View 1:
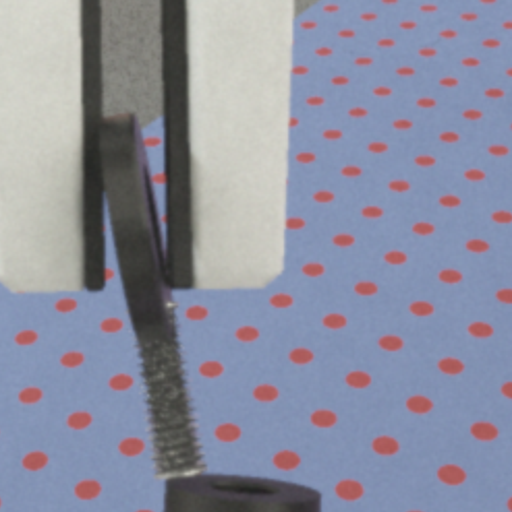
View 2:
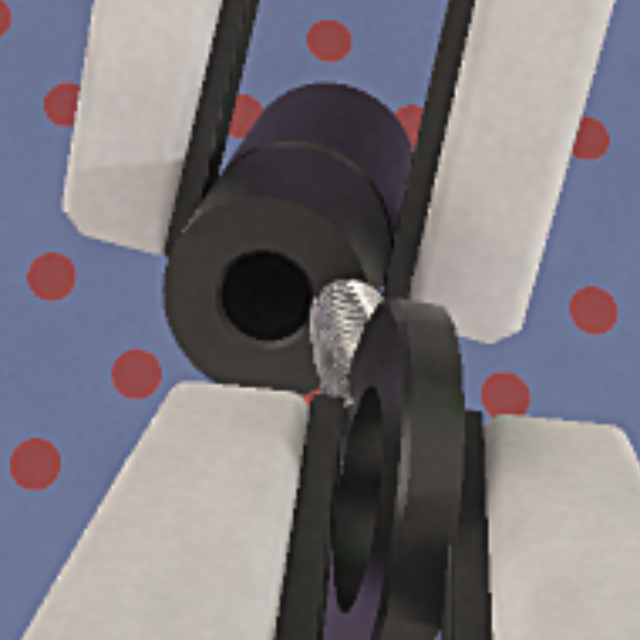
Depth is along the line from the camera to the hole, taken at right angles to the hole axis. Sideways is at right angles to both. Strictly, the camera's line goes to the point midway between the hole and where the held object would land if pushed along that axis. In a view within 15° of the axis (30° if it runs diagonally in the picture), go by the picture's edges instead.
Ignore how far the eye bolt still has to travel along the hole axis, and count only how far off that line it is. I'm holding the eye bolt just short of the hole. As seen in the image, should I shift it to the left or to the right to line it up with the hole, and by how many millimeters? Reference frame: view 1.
To the right, 4 mm
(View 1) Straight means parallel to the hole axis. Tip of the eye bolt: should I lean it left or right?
Left.
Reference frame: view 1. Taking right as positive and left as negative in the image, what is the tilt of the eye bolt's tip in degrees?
14°
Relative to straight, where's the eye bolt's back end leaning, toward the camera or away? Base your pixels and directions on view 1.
It's leaning away from the camera.
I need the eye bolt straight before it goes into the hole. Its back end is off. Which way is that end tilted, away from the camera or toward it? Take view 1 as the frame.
Away from the camera.
